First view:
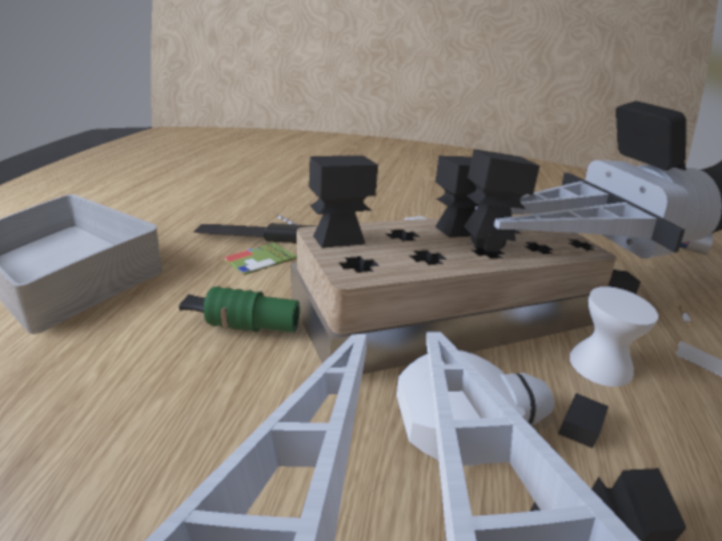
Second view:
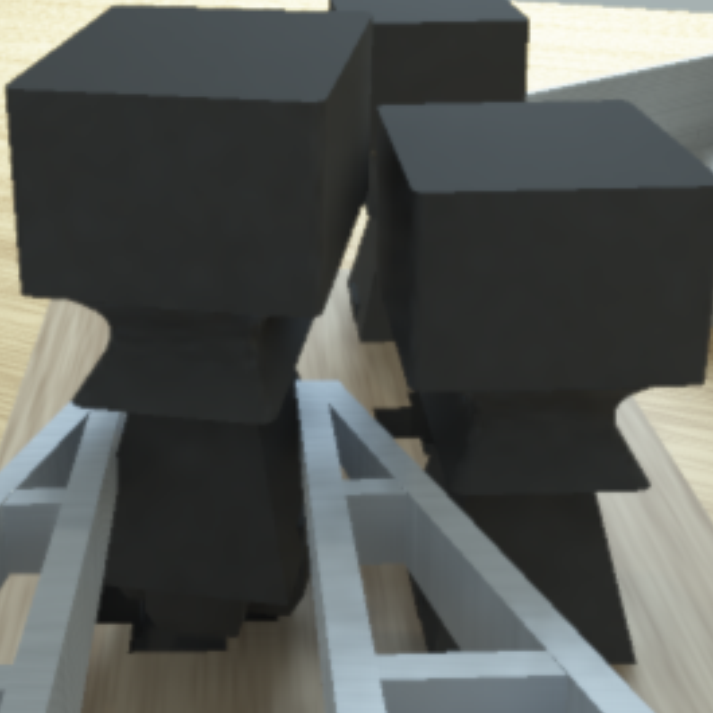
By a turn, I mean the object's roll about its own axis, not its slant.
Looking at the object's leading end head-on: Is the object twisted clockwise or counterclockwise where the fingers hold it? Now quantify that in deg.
counterclockwise, 12°

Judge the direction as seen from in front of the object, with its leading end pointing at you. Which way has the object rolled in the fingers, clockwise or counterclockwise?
counterclockwise

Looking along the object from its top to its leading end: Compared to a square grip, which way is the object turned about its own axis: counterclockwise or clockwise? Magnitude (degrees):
clockwise, 12°

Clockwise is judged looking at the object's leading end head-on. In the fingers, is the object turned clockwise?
no
